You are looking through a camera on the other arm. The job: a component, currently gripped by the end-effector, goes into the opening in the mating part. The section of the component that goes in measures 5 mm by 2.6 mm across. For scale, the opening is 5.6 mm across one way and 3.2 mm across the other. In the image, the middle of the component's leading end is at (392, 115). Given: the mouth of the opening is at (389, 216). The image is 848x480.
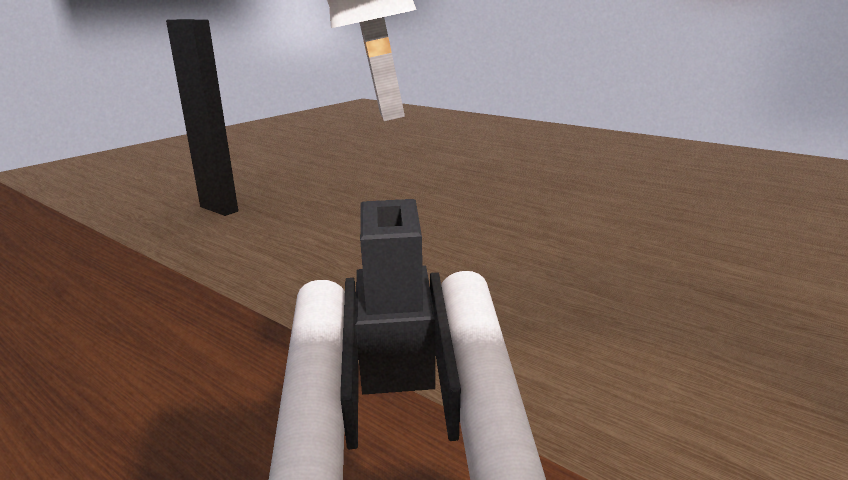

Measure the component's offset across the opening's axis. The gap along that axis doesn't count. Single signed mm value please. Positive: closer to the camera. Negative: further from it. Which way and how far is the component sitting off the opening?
-0.7
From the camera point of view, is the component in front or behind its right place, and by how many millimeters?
Behind, 0.7 mm
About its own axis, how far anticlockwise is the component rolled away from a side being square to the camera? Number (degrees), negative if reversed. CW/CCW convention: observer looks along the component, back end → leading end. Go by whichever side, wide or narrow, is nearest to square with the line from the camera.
4
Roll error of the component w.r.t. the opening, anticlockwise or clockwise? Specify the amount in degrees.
5° anticlockwise
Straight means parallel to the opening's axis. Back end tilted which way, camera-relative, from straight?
Away from the camera.
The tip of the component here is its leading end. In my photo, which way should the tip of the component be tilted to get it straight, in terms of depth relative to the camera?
Away from the camera
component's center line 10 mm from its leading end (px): (373, 30)
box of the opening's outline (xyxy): [377, 205, 402, 227]
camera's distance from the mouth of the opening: 7.6 cm
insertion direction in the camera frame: [0.01, 0.86, 0.52]
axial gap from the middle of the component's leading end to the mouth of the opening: 13.6 mm
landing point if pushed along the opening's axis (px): (396, 213)
